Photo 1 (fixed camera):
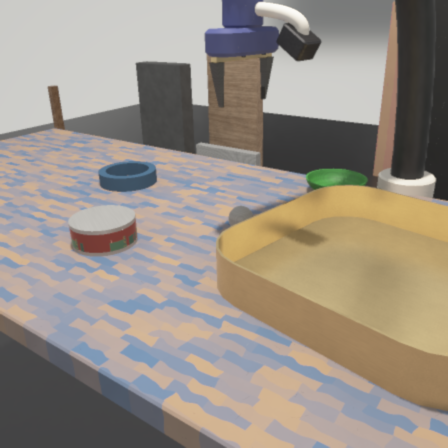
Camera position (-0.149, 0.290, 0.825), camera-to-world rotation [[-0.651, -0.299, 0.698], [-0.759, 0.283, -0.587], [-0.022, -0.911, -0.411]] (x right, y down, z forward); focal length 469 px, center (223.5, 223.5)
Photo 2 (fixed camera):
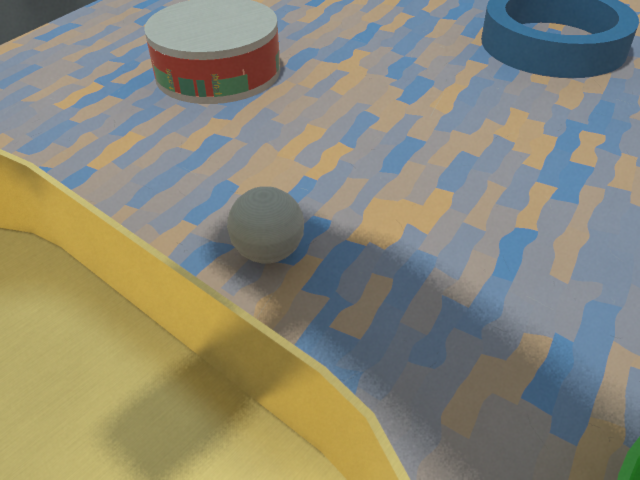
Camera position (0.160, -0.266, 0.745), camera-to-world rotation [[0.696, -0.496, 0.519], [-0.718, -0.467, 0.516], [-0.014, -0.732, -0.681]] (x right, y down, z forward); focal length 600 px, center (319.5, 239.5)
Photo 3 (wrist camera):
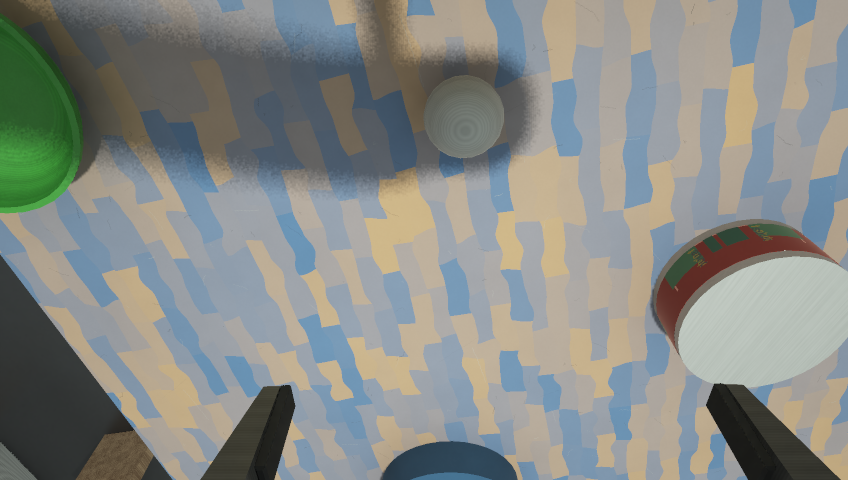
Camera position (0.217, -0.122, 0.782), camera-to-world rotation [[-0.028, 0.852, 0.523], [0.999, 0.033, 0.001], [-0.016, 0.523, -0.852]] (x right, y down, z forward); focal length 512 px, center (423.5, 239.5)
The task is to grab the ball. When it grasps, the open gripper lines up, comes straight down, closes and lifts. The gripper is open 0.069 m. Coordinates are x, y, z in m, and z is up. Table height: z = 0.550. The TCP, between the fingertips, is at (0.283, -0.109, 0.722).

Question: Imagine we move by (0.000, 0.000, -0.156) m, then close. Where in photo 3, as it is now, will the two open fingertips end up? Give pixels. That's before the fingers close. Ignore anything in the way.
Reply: (377, 110) and (539, 107)

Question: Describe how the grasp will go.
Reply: It's held firmly, and lifts cleanly.
